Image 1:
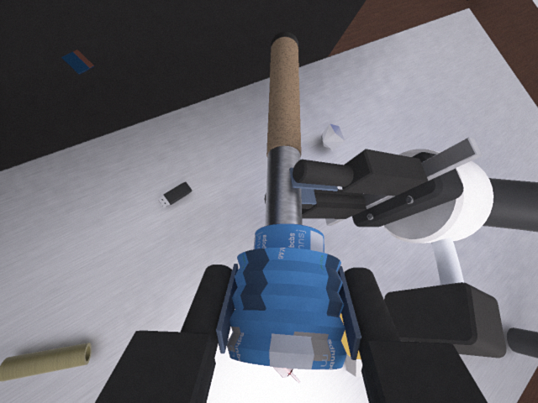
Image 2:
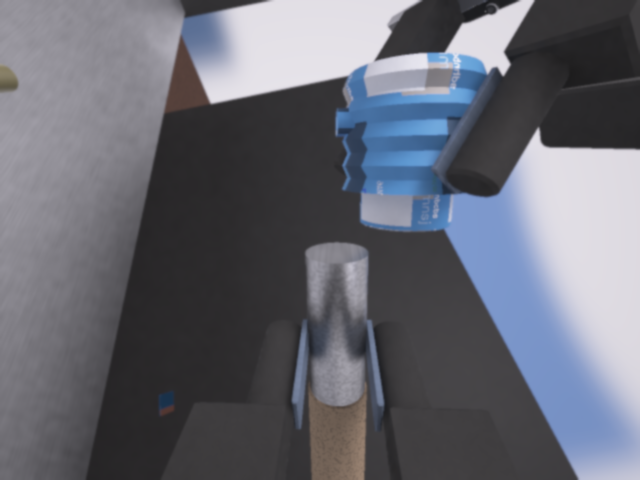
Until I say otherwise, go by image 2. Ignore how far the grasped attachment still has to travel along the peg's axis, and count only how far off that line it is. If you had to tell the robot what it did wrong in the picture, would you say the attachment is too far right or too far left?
I'd say it's too far right.
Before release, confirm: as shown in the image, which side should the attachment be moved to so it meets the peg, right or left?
Left
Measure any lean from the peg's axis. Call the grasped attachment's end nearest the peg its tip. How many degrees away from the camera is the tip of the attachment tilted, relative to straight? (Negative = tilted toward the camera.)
-2.5°
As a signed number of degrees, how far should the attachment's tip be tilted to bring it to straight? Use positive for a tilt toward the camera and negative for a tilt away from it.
-2.5°
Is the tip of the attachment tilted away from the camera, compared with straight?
No
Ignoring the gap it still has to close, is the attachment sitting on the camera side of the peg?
No
